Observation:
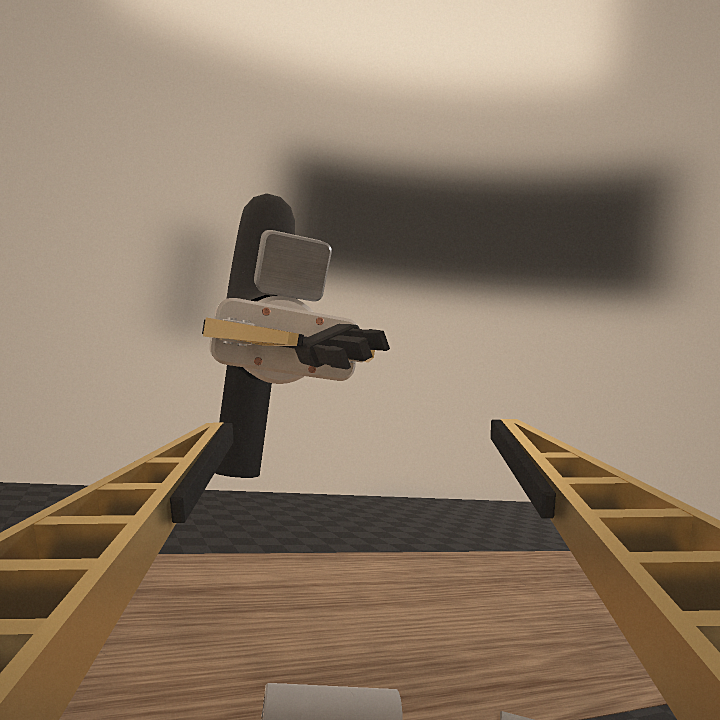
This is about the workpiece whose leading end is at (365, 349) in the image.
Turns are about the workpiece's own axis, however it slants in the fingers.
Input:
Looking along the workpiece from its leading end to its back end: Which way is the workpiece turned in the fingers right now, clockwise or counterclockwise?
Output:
counterclockwise

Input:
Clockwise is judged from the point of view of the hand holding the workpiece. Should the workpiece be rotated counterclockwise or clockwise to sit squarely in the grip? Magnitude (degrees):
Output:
counterclockwise, 32°

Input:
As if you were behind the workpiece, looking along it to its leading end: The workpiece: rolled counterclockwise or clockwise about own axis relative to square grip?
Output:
clockwise

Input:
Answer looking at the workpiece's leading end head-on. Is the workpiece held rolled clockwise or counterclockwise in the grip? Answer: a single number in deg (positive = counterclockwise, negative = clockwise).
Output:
32
